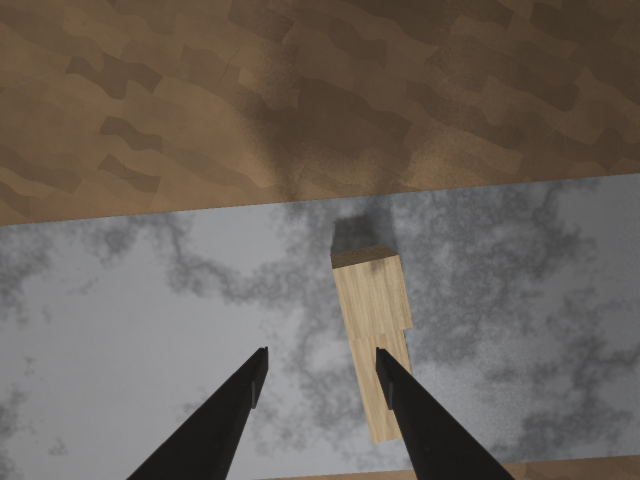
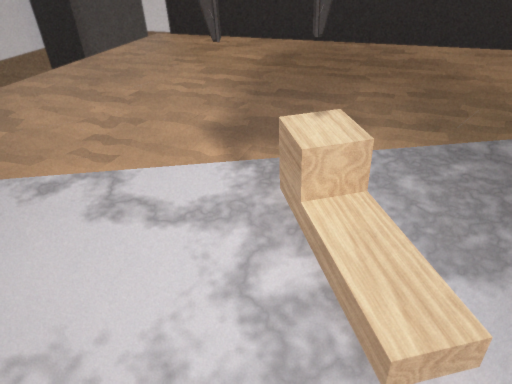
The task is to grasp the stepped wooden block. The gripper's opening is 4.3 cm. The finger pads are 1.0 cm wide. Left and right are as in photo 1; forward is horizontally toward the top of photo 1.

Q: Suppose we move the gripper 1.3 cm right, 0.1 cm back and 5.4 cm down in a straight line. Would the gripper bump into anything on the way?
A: Yes.
